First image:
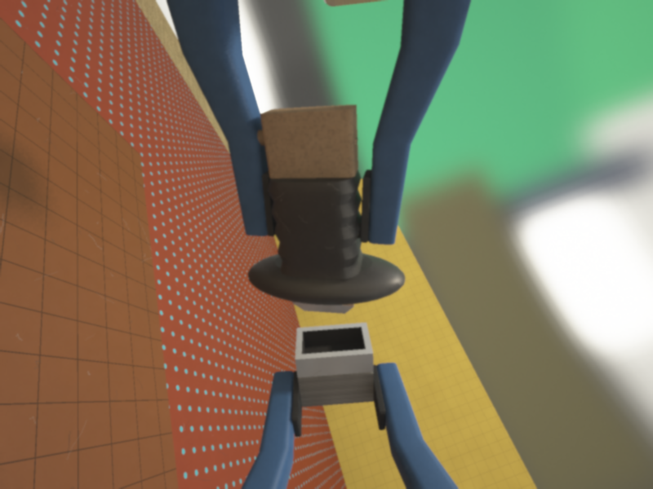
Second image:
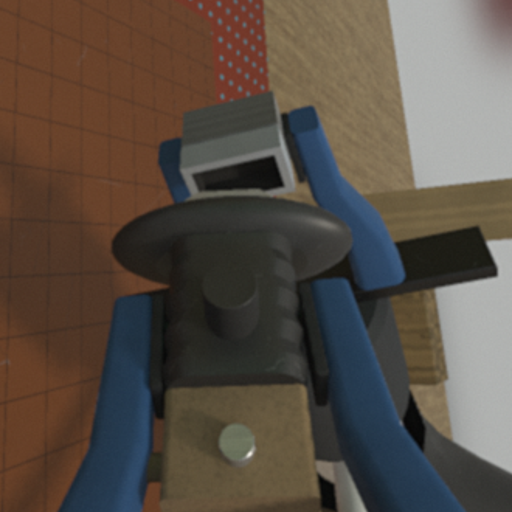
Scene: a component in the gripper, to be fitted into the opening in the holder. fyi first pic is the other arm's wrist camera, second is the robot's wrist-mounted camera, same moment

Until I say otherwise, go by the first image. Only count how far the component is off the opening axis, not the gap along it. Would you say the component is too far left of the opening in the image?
Yes

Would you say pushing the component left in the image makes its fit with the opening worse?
Yes

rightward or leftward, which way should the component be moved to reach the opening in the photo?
rightward

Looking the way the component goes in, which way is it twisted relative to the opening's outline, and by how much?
Clockwise, 13.2°

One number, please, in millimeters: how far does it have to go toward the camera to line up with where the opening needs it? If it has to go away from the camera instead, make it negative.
+5 mm

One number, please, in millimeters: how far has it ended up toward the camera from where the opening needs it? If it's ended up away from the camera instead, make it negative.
-5 mm
